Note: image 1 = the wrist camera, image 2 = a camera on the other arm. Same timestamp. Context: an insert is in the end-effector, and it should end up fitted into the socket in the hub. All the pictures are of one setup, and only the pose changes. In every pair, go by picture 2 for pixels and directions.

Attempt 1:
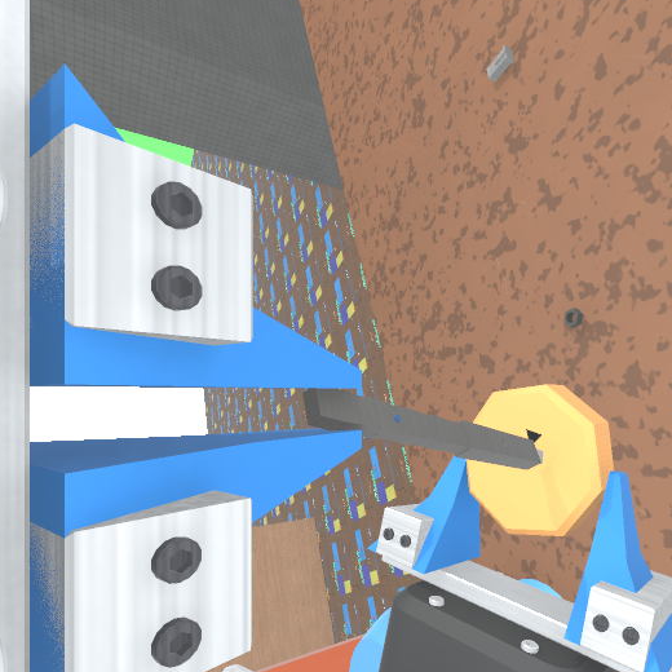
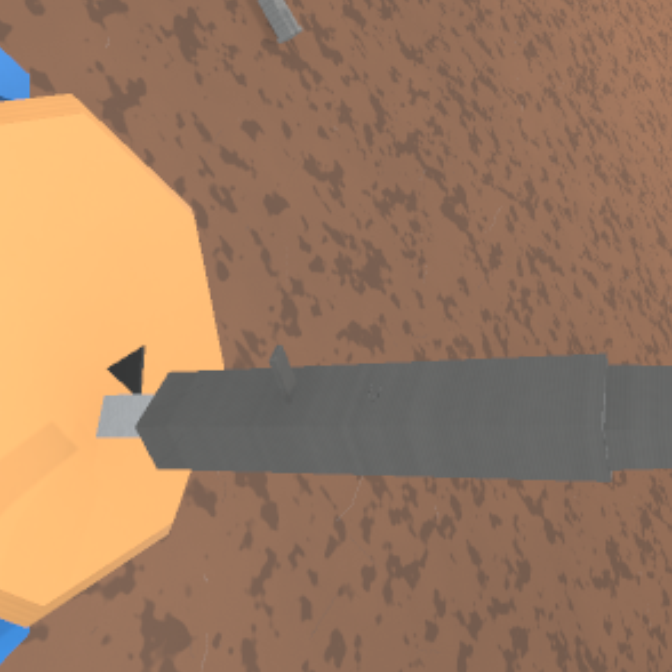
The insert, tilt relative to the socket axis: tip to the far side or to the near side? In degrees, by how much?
Near side, 11.5 degrees

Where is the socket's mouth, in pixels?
[131, 371]

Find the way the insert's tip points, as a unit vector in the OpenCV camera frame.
[-0.85, 0.07, 0.52]

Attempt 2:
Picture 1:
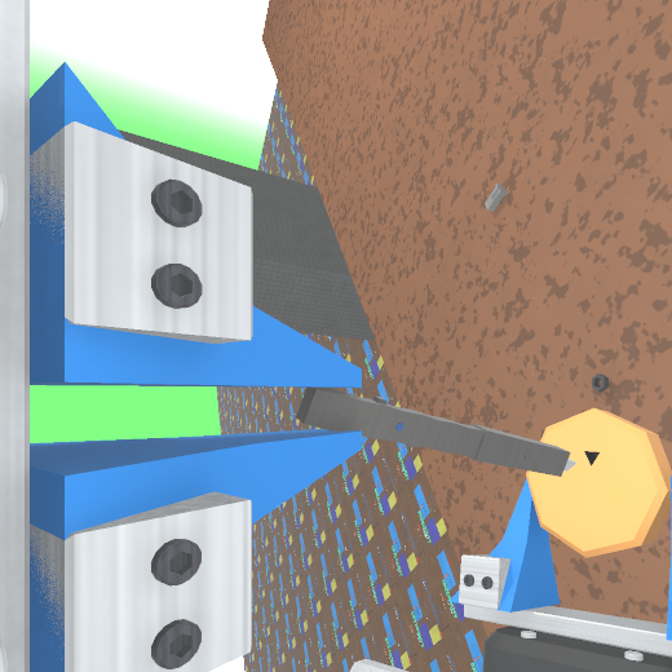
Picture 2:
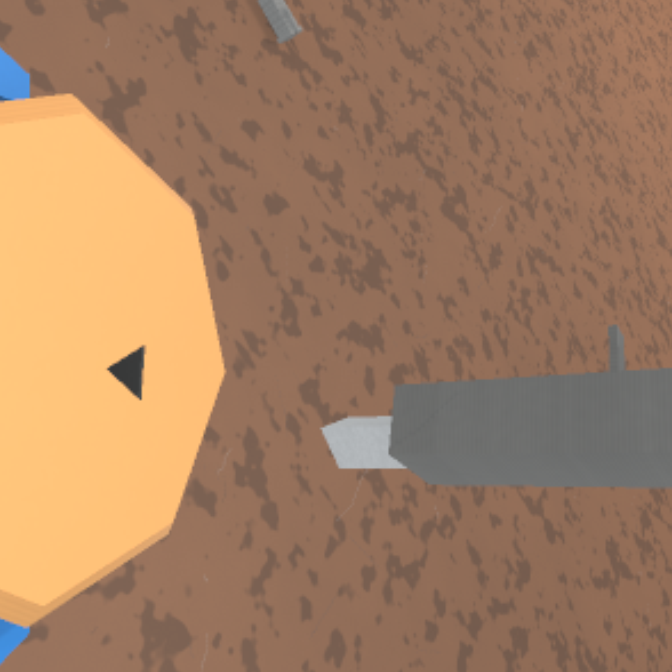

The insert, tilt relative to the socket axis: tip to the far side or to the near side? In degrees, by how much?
Near side, 5.5 degrees

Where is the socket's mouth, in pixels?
[131, 371]

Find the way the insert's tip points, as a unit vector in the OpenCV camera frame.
[-0.79, 0.10, 0.61]

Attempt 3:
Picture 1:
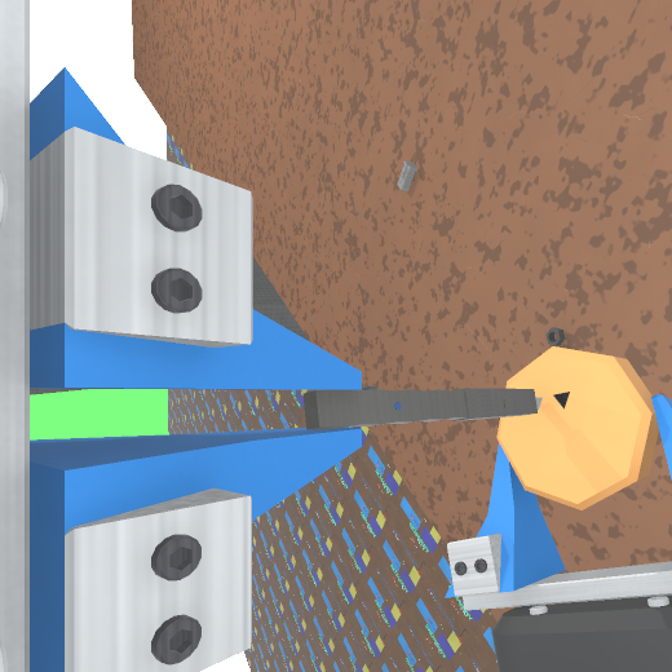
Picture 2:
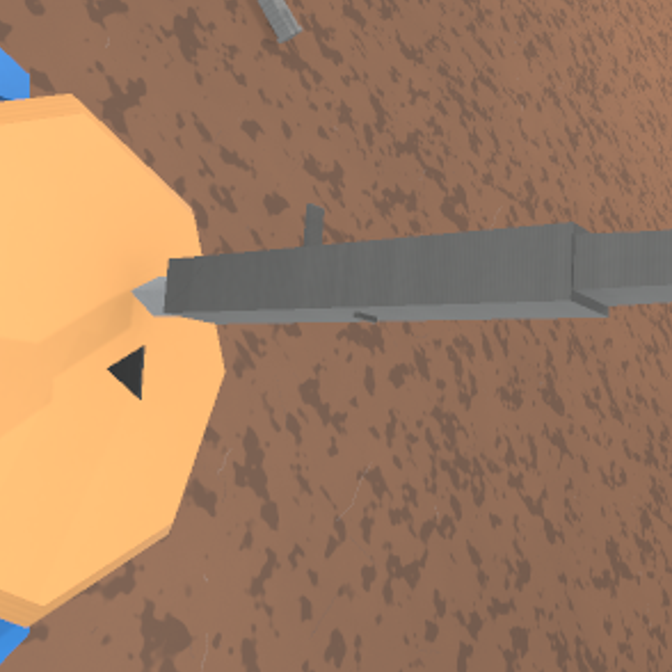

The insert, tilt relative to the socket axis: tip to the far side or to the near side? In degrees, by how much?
0.0 degrees

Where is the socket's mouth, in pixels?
[131, 371]

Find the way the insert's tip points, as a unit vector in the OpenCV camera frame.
[-0.72, 0.01, 0.69]
